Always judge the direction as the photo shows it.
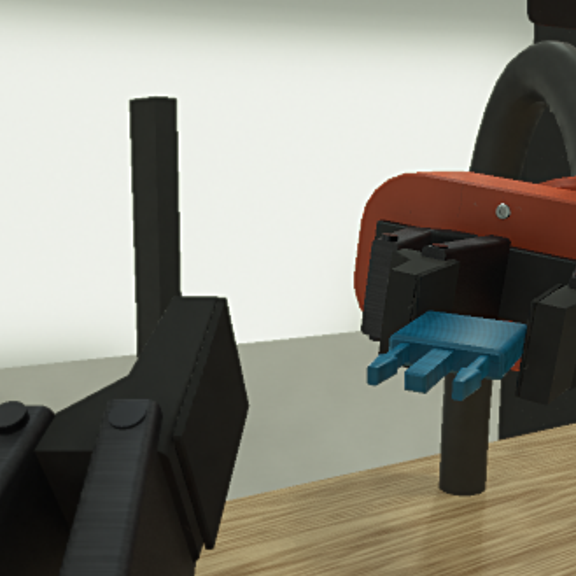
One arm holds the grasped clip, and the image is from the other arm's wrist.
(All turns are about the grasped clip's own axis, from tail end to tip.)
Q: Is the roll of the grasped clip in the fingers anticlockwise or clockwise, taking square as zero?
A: anticlockwise
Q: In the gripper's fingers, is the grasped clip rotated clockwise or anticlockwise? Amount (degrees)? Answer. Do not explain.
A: 5° anticlockwise
